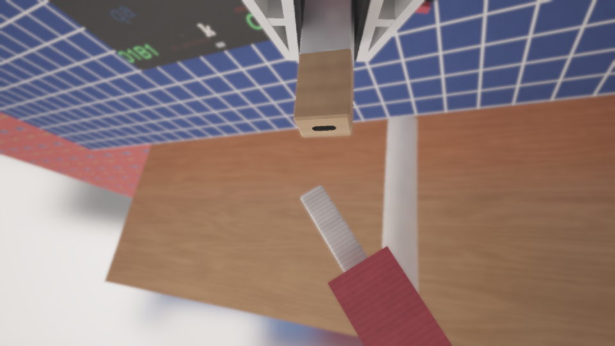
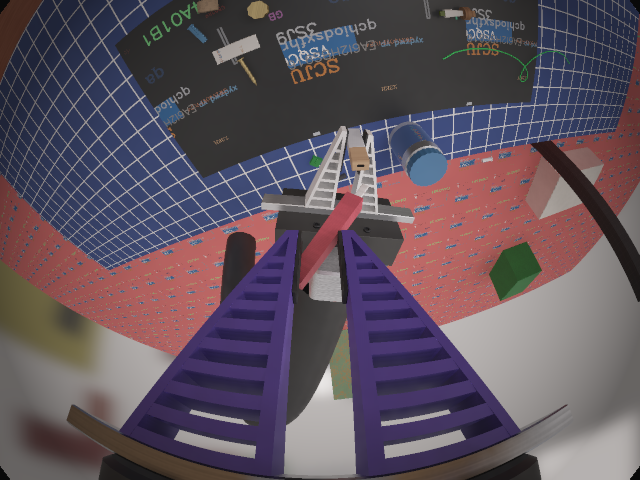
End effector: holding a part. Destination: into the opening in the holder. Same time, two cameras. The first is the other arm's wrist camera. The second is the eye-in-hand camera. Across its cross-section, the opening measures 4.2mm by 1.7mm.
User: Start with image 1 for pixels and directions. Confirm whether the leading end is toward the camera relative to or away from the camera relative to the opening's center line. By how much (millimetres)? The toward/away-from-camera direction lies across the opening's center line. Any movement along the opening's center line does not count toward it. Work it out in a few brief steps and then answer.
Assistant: Image 1: leading end at [311, 191], opening at [324, 128]
Image 2: leading end at [365, 185], opening at [360, 165]
Let g be the gap along the axis, d the offset away from image 1's camera, and s the offset to the right in image 1
s ≈ -1.5 mm
In image 1 it looks 9.3 mm out along the axis: 0.87 g + 0.49 d + 0.01 s = 9.3
In image 2 it looks 10.0 mm out along the axis: 0.6 g - 0.72 d - 0.34 s = 10.0
Solving: g = 12.3 mm, d = -2.9 mm
So: Toward, 2.9 mm
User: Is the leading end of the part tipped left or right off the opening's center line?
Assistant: Left
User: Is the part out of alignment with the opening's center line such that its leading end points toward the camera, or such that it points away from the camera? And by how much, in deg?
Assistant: Away, 9°
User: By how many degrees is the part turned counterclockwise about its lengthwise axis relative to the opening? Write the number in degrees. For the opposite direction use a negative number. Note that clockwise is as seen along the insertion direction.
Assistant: -3
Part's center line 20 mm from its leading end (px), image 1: [392, 324]
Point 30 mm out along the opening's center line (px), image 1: [314, 323]
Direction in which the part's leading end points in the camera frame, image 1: [-0.48, -0.76, 0.43]
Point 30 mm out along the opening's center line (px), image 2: [370, 205]
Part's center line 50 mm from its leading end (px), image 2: [310, 261]
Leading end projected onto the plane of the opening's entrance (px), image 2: [362, 170]
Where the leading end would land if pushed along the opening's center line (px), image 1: [315, 118]
